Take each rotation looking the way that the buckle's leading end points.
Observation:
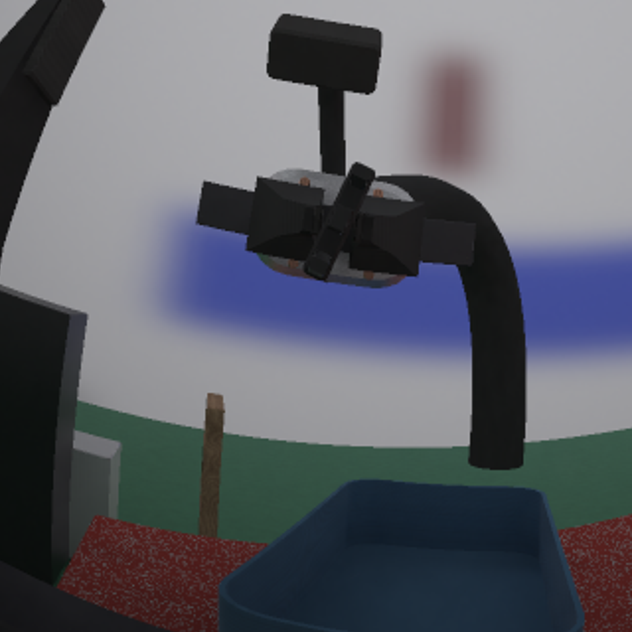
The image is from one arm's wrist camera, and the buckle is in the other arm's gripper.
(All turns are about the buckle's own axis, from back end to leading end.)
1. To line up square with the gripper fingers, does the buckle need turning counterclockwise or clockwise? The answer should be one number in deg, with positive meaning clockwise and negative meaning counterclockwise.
17
